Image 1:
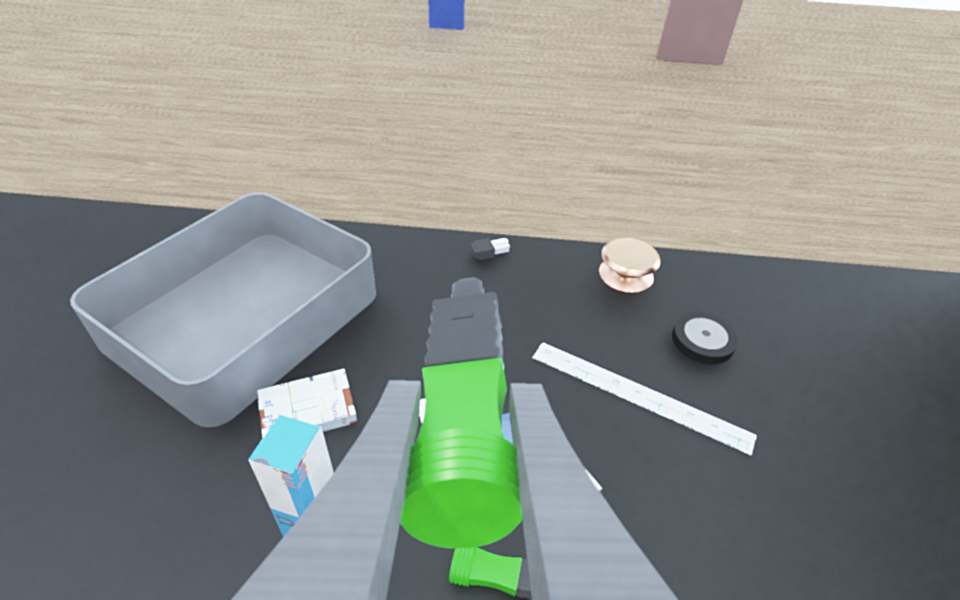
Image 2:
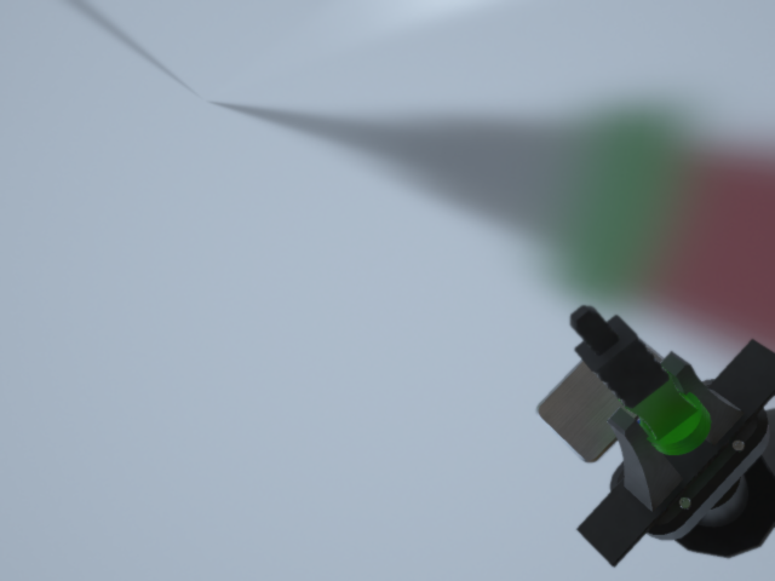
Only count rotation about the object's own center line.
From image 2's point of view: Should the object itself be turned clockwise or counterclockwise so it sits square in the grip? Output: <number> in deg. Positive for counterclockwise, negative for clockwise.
+11
